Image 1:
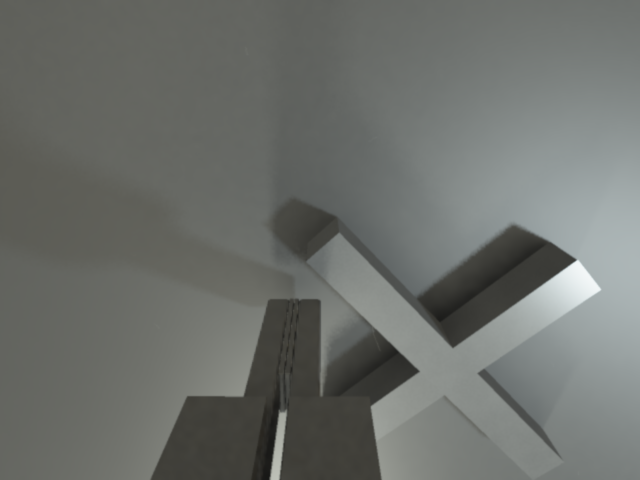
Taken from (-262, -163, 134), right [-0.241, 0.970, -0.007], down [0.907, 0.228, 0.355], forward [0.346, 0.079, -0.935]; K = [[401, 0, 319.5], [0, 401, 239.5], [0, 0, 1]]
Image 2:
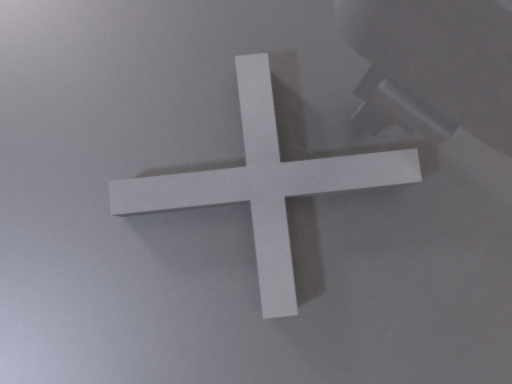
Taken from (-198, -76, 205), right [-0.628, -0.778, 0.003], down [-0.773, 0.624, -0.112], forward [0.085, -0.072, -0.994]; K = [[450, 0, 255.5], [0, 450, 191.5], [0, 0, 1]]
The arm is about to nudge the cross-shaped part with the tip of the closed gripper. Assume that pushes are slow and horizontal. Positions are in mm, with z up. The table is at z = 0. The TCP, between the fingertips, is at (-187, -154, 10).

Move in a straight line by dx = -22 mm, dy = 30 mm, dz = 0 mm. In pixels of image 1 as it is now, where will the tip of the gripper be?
(394, 279)

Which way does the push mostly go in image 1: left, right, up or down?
right

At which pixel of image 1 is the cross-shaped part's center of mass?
(442, 357)

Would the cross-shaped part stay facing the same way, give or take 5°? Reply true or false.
false

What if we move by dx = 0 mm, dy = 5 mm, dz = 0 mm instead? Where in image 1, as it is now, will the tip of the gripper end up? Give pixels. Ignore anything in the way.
(309, 317)

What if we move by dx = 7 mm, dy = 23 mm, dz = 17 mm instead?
(356, 373)
